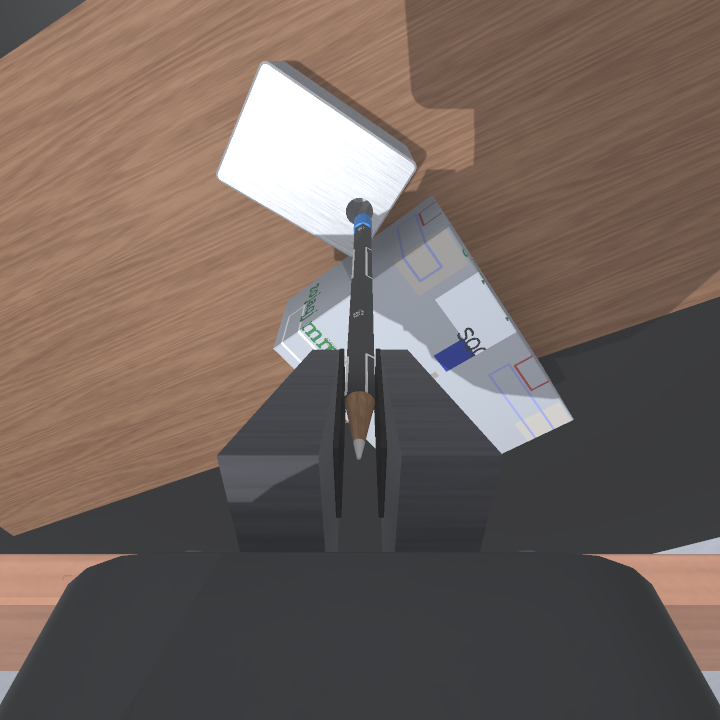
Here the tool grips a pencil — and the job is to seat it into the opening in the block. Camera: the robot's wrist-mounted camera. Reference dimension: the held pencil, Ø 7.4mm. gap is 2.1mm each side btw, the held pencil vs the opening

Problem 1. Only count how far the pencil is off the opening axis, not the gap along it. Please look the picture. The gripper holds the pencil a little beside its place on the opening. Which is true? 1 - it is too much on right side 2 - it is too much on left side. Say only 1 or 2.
1
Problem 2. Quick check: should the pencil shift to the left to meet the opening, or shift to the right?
It should shift to the left.
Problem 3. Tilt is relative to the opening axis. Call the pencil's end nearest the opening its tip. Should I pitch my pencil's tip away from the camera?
Yes.
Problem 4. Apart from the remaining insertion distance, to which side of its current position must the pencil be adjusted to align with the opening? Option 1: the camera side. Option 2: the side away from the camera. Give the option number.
1
